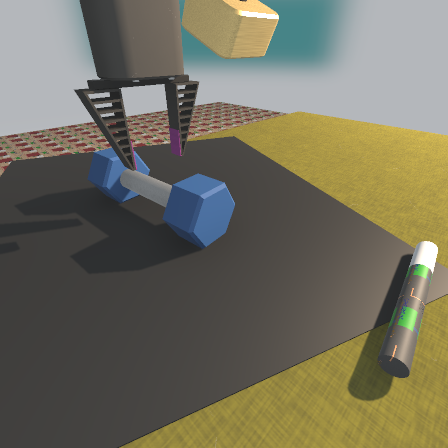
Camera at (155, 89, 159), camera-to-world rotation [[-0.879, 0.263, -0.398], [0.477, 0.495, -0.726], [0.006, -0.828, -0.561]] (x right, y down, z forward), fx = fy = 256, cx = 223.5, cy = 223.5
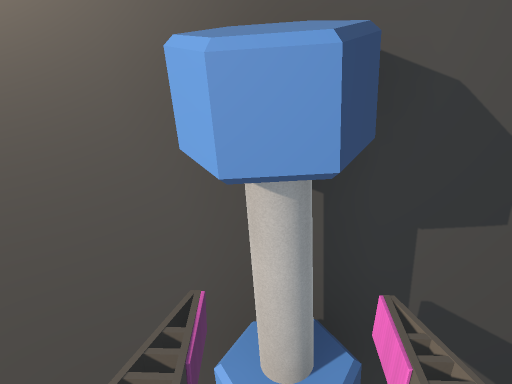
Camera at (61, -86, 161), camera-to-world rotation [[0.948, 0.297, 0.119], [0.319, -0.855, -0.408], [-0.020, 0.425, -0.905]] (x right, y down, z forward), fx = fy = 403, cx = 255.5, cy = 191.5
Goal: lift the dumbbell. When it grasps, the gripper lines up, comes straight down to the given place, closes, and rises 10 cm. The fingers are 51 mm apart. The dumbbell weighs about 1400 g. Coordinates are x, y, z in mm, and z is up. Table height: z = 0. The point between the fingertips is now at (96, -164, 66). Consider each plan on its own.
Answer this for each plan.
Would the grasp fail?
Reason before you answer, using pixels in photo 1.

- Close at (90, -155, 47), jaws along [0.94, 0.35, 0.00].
Open fingertips: (145, 188) and (184, 173)
Their height above the table: 47 mm
Way in: clear.
Between the pads: nothing. They close 6 mm short of it.
Answer: Yes

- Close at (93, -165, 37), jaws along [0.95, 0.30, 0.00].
Open fingertips: (141, 194) and (180, 179)
Their height above the table: 37 mm
Way in: clear.
The fingers overlap it by 4 mm from their tips.
They meet a corner or a slope.
That's too steep for friction to hold.
Answer: Yes

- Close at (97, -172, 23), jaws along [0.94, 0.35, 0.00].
Open fingertips: (138, 204) and (175, 188)
Their height above the table: 23 mm
Way in: clear.
The fingers overlap it by 18 mm from their tips.
Width at the pads: 24 mm
Once gripped, the pads press on it head-on.
Weight: about 1400 g
Center of mass: (155, 190), 4 mm horizontally from the middle of where it's gripped
The pads can hold that.
Answer: No
